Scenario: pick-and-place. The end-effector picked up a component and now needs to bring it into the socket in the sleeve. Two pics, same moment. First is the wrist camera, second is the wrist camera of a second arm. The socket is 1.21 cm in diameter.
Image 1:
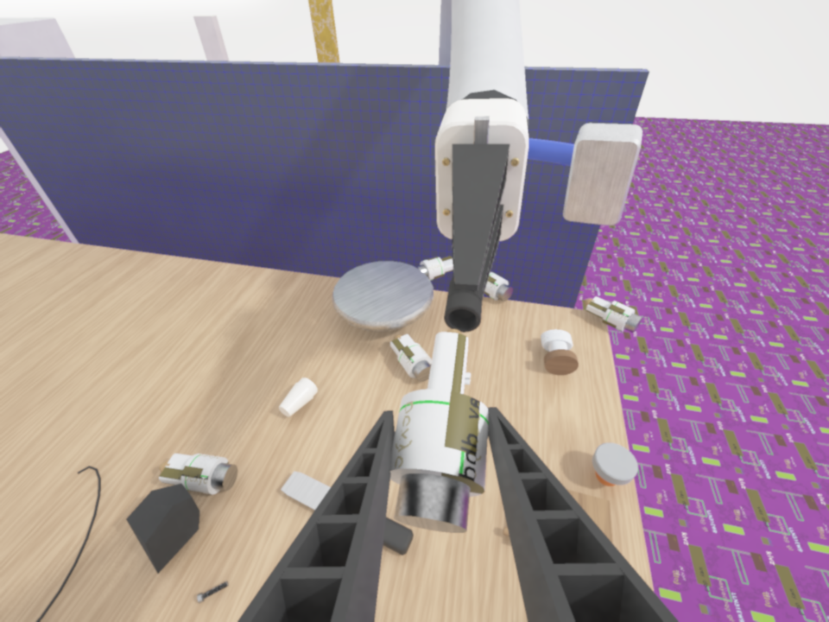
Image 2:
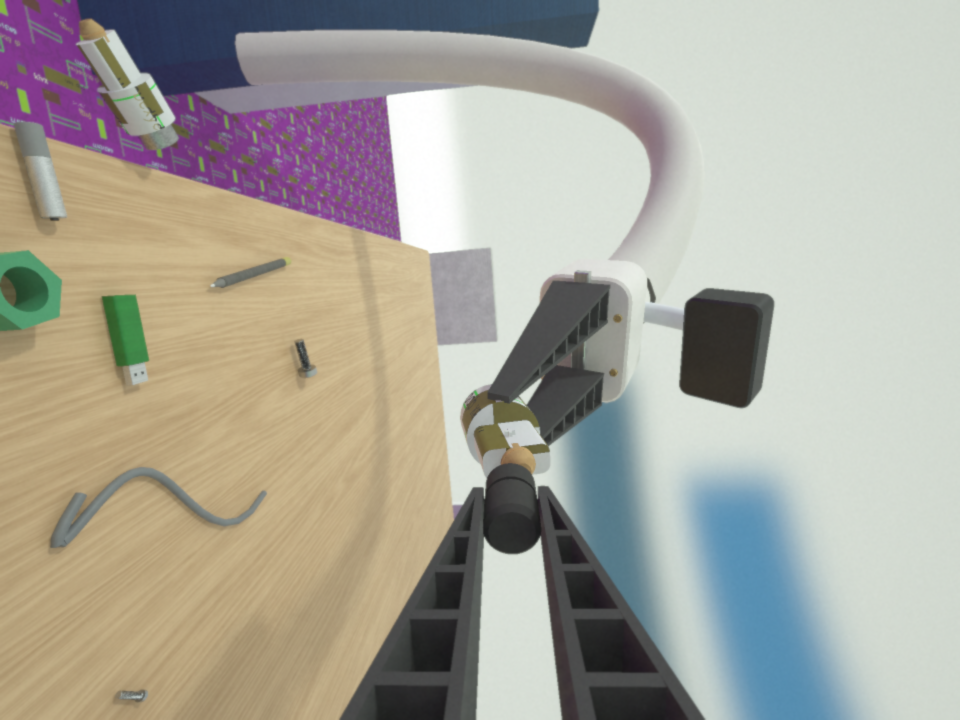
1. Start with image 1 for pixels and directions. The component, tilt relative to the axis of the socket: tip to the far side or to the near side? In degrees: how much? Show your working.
If it were straight, the component would be seen about 46° from end-on
It's seen about 57° from end-on
Its rear end leans 57 - 46 = 11° to the far side, so its tip points to the near side
=> Near side, 11°
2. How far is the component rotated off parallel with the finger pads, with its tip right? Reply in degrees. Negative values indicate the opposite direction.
+10
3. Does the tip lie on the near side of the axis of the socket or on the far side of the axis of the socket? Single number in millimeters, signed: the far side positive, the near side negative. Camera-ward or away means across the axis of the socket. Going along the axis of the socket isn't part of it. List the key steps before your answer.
Image 1: tip at (453, 333), socket at (462, 319)
Image 2: tip at (522, 471), socket at (510, 485)
Let g be the gap along the axis, d the offset away from image 1's camera, and s the offset to the right in image 1
s ≈ -2.5 mm
In image 1 it looks 5.6 mm out along the axis: 0.69 g + 0.72 d + 0.01 s = 5.6
In image 2 it looks 4.2 mm across the axis (right is positive): -1.0 d - 0.07 s = 4.2
Solving: g = 12.4 mm, d = -4.0 mm
=> -4.0
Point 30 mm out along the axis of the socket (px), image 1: (455, 377)
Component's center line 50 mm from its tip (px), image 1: (437, 468)
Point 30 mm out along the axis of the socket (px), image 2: (508, 443)
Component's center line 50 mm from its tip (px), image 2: (494, 419)
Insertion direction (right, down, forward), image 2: [-0.04, 0.25, -0.97]
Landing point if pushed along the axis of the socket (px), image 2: (524, 491)
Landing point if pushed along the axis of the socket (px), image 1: (456, 312)
